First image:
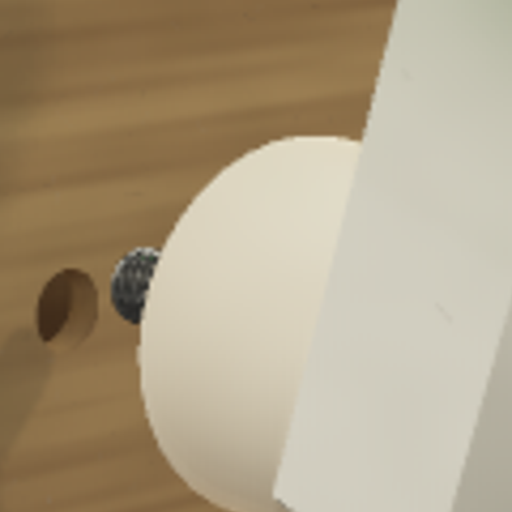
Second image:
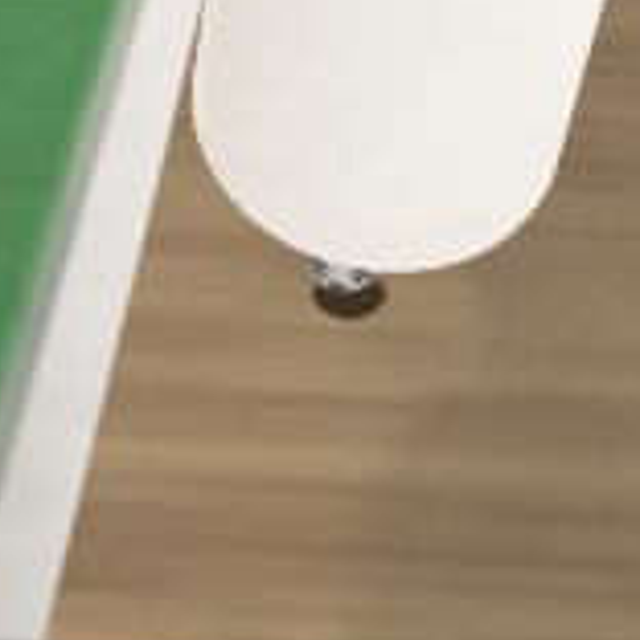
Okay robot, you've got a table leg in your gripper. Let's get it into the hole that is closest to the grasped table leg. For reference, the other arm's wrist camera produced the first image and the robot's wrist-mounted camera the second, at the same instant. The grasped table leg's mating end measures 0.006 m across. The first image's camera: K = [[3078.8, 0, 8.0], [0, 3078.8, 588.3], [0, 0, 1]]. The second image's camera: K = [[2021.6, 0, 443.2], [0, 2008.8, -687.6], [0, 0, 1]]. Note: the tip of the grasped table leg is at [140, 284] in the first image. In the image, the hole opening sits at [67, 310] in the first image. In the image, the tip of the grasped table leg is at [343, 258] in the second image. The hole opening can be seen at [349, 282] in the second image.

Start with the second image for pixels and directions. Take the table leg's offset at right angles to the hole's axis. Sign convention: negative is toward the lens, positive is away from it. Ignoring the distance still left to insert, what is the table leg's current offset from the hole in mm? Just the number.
-3
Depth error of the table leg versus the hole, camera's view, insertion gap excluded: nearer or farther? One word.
nearer
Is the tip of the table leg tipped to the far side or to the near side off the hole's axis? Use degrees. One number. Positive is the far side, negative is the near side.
0
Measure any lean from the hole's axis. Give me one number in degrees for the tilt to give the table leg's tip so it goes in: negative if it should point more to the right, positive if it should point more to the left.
-8°
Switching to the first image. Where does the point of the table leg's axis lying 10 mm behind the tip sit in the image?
[219, 307]
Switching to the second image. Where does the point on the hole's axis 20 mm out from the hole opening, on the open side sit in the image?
[351, 121]
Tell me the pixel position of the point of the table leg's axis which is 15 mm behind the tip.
[370, 135]
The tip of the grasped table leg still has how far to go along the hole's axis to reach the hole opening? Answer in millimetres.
8 mm
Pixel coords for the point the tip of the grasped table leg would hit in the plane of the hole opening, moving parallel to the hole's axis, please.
[342, 318]
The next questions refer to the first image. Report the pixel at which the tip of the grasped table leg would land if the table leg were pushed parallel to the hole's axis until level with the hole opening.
[71, 269]
